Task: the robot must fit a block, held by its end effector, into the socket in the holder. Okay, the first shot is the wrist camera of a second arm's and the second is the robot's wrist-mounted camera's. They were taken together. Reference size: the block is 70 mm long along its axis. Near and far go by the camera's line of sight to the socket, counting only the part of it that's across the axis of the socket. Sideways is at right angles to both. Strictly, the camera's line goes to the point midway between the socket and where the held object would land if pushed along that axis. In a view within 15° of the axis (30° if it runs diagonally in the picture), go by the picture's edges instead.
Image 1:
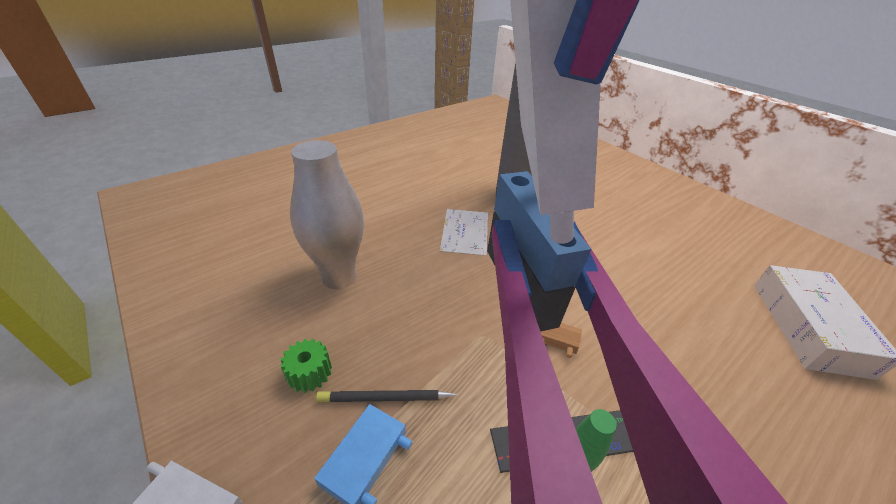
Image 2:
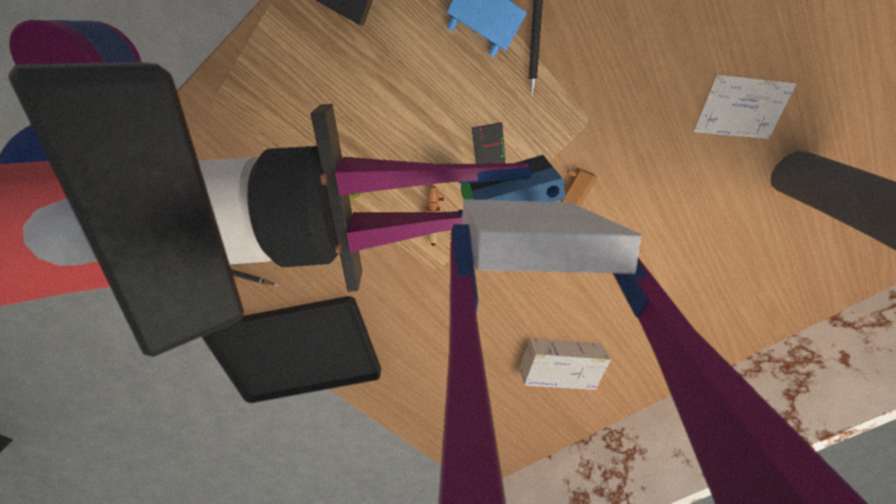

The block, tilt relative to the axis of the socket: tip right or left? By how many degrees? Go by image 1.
14 degrees right

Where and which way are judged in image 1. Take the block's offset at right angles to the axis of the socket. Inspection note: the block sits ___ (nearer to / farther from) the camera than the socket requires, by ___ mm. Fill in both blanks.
Nearer to, 4.9 mm

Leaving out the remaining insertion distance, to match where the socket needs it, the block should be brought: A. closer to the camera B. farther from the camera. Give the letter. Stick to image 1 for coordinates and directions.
B

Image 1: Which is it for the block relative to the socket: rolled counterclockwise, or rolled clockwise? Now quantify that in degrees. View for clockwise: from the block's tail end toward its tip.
19 degrees clockwise

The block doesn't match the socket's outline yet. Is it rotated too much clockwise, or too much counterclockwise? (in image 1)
It's rotated too much clockwise.

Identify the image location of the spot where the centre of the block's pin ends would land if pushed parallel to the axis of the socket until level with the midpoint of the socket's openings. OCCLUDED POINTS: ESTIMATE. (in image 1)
(547, 219)

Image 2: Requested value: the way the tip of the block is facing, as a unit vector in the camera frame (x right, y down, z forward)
[-0.04, -0.28, 0.96]

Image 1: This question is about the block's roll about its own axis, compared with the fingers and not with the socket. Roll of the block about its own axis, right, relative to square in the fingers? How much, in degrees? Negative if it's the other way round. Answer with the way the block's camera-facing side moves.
0

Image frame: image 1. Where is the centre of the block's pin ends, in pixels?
(552, 202)

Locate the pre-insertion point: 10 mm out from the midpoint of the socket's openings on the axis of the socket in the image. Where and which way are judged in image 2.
(524, 210)

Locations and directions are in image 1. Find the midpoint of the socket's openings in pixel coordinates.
(540, 207)

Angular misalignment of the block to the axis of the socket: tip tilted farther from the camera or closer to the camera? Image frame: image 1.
farther

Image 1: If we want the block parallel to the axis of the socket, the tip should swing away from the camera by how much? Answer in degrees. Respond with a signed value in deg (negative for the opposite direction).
-5

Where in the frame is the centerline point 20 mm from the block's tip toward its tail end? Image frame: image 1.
(550, 137)

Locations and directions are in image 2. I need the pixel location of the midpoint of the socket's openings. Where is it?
(520, 200)

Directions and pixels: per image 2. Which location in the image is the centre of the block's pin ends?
(510, 208)

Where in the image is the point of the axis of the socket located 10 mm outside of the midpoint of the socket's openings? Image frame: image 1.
(548, 179)

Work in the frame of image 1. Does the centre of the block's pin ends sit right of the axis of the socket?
yes

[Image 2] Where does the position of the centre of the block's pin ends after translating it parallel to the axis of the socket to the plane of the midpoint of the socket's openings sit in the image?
(507, 203)

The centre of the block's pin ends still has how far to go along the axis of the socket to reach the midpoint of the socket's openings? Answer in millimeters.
5.9 mm

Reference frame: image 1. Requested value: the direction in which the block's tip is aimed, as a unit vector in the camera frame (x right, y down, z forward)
[0.21, 0.72, 0.66]
